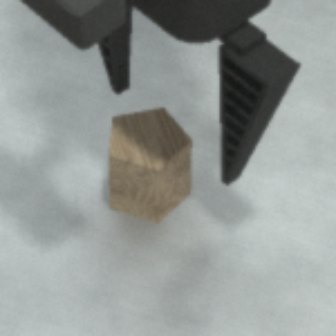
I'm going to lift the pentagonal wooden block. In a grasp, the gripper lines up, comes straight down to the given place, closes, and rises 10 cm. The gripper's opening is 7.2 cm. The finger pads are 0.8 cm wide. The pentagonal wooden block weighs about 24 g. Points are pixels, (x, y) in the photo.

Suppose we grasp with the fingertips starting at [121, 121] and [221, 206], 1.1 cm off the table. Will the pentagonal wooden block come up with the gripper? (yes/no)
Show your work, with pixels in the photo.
Way in: clear.
The fingers overlap it by 2.7 cm from their tips.
Width at the pads: 2.8 cm
Once gripped, the pads press on it about 20° from head-on.
Weight: about 24 g
Center of mass: [147, 164], 1.5 cm horizontally from the middle of where it's gripped
The pads can hold that.
Answer: yes
